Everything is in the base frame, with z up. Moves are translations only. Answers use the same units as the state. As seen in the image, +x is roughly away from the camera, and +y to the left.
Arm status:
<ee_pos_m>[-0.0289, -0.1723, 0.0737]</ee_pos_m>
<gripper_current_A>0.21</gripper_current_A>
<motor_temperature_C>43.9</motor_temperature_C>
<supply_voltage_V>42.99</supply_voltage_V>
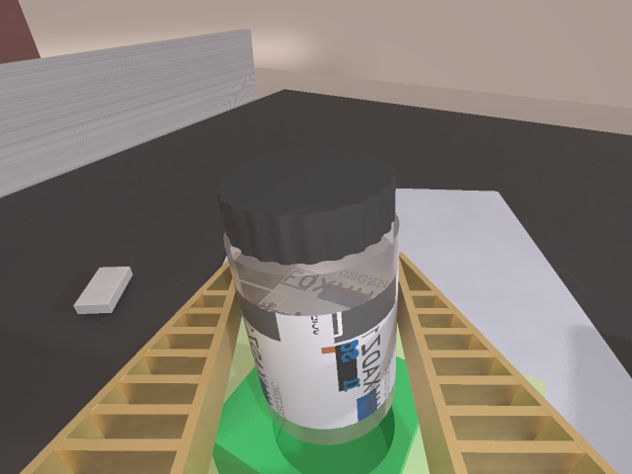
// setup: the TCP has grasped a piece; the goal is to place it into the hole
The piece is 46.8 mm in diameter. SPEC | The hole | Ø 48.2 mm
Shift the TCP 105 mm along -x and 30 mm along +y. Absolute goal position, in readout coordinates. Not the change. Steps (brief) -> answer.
Now at [-0.0289, -0.1723, 0.0737]
Move by [-0.1050, 0.0300, 0.0000]
x: -0.0289 - 0.1050 = -0.1339
y: -0.1723 + 0.0300 = -0.1423
z: 0.0737 + 0.0000 = 0.0737
Answer: [-0.1339, -0.1423, 0.0737]
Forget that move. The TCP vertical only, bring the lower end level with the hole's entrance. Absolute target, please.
[-0.0289, -0.1723, 0.0523]
